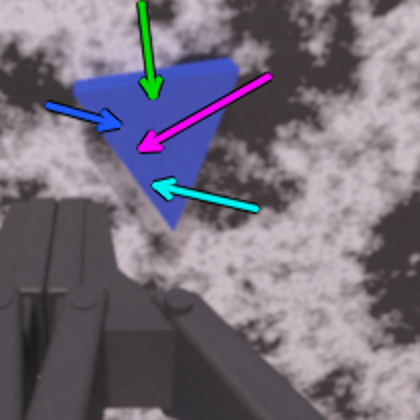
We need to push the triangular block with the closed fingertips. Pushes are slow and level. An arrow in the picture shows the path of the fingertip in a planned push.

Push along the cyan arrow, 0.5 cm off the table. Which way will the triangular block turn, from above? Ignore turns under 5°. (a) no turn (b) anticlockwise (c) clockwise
c
